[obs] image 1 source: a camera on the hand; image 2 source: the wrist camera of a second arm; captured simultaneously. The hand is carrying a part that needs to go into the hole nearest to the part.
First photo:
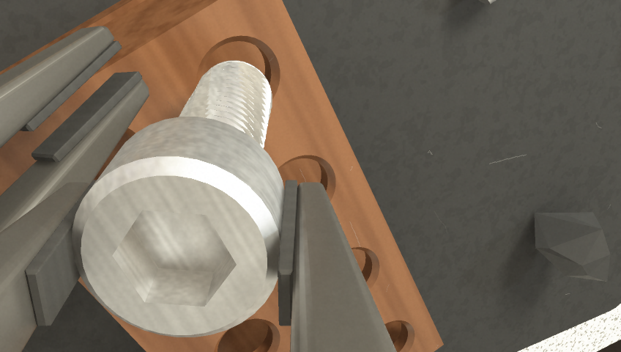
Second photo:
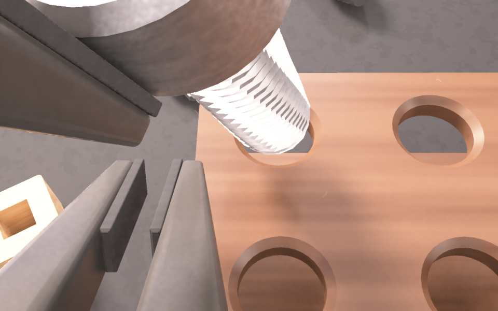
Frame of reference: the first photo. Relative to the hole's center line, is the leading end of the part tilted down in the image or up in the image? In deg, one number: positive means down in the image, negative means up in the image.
+4
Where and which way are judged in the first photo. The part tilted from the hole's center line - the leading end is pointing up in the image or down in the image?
down
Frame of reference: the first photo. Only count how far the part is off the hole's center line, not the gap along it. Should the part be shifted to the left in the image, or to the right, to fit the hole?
It should be shifted to the right.
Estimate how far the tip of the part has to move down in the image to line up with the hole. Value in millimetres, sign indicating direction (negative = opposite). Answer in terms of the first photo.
0
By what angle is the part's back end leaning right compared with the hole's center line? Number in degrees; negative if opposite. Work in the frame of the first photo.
-24
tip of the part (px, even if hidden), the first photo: [235, 95]
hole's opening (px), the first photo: [239, 79]
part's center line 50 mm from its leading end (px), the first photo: [207, 172]
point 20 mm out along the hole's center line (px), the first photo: [263, 102]
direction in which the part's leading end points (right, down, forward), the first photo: [0.00, -0.41, 0.91]
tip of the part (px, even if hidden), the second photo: [272, 117]
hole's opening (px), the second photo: [277, 129]
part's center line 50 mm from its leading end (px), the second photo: [208, 27]
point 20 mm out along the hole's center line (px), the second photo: [280, 81]
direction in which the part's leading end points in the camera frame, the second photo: [0.24, 0.21, 0.95]
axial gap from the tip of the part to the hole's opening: 12 mm
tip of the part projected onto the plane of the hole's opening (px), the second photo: [271, 143]
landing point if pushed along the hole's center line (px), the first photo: [222, 82]
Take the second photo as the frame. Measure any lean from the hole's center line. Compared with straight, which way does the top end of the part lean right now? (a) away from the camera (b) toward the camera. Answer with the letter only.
b
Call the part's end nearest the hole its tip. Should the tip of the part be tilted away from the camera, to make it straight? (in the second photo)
No
